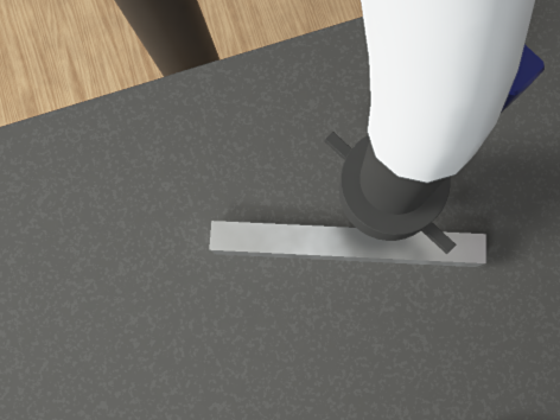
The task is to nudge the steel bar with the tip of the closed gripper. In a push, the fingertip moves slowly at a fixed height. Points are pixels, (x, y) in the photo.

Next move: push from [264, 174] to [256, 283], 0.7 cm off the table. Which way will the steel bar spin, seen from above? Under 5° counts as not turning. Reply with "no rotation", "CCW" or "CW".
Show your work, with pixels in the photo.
In the photo, it goes mostly down.
The center of mass is at [346, 244].
The push's line passes left of the center of mass.
Pushing down, left of the center of mass, turns it counterclockwise.
Answer: CCW
